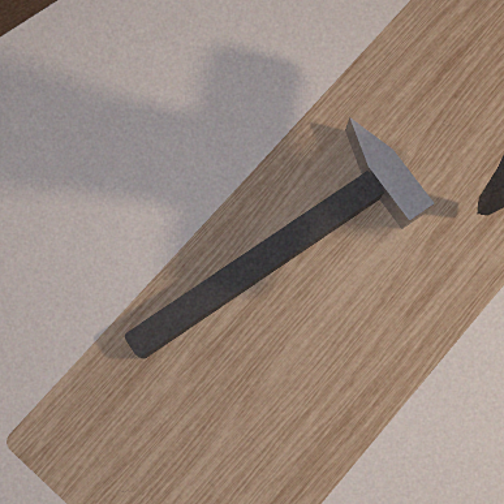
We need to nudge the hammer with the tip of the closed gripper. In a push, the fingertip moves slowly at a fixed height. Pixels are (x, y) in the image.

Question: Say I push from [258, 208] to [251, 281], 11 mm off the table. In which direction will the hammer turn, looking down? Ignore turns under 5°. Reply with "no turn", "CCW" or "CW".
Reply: CCW
